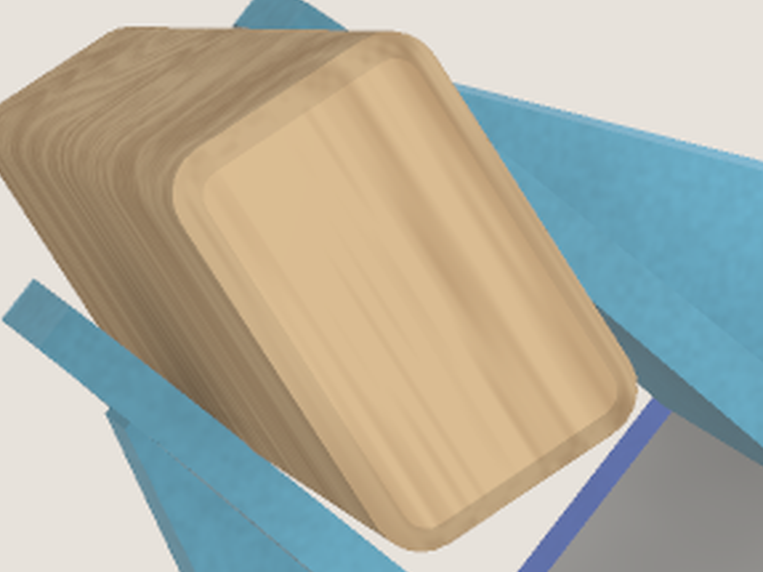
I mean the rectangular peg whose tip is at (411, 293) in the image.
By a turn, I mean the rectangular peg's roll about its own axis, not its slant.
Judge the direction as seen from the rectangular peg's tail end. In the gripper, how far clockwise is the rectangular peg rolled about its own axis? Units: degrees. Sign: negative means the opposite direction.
-19
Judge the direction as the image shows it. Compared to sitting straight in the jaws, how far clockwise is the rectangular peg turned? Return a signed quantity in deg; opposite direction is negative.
+19
